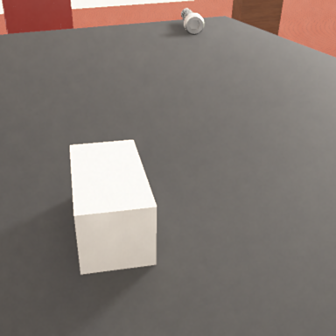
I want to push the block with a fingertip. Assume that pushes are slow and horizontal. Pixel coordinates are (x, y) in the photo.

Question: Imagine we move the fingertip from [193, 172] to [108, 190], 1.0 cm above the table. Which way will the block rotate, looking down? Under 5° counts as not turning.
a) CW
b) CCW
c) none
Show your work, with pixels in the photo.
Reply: In the photo, it goes mostly left.
The center of mass is at [109, 200]. Projected to the push's height, it's at [110, 210].
The push's line passes above the center of mass.
Pushing left, above the center of mass, turns it counterclockwise.
Answer: b
